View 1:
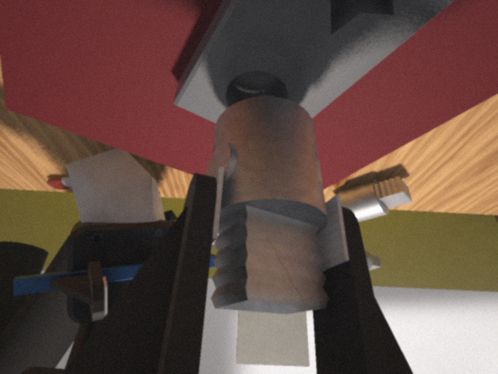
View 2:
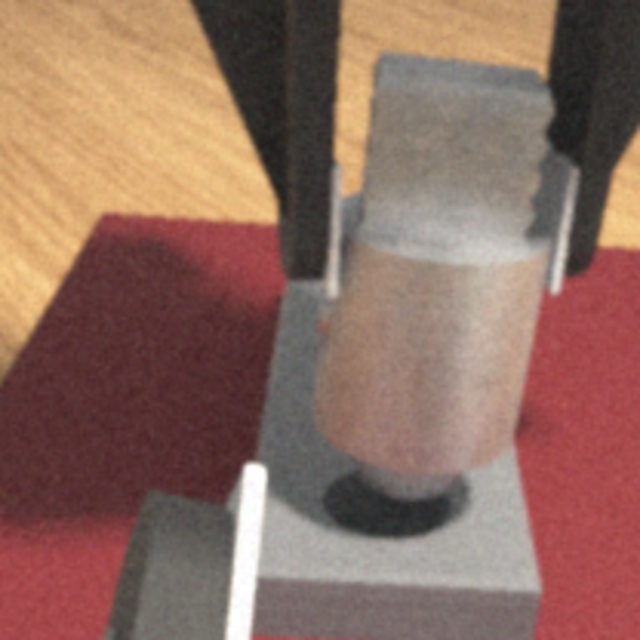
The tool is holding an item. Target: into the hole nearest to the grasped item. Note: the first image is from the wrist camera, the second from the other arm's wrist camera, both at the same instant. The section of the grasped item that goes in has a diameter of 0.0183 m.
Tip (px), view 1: (262, 111)
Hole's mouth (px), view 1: (256, 97)
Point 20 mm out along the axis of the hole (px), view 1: (255, 148)
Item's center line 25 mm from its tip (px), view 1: (265, 182)
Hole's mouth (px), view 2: (387, 502)
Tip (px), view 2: (405, 474)
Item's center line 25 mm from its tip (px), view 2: (428, 313)
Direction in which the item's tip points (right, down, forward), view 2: [-0.11, 0.82, 0.57]
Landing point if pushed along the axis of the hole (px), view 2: (402, 502)
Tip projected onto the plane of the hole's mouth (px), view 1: (263, 100)
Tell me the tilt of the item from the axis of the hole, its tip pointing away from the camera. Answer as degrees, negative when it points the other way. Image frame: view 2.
-1
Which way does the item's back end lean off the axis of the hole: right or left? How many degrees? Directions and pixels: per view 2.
2° right
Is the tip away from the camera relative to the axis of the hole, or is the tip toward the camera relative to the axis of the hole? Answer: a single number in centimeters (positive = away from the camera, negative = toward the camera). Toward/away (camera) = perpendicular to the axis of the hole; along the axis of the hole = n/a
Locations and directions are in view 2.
0.0
